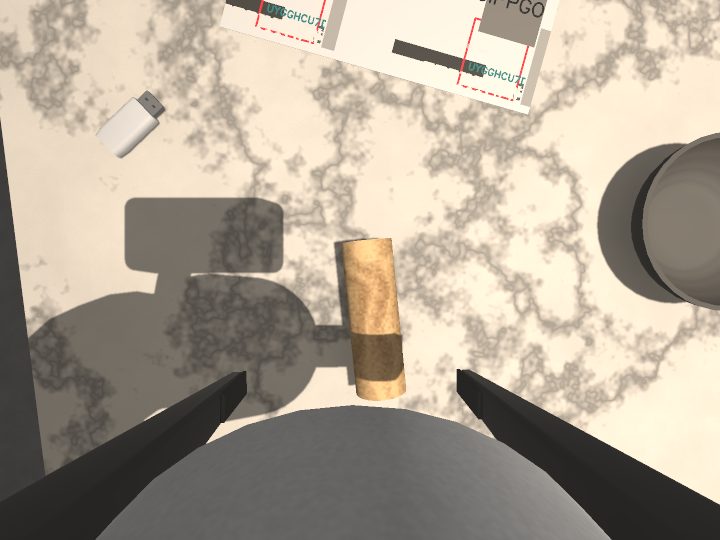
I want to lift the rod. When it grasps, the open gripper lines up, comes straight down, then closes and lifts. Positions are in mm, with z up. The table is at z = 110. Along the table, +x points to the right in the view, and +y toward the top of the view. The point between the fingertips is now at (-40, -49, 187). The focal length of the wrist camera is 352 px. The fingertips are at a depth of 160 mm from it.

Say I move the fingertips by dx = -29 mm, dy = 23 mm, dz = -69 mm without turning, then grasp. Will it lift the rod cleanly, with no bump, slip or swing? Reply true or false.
false

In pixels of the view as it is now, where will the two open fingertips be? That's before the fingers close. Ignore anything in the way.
(233, 310) and (380, 309)

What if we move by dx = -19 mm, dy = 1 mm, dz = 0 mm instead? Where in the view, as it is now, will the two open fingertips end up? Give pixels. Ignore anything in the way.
(204, 379) and (415, 377)

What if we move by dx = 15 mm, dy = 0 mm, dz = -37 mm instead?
(294, 358) and (463, 357)

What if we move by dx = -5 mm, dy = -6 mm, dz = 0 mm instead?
(237, 395) and (446, 393)

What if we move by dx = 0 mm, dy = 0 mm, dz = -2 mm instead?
(248, 381) and (455, 378)
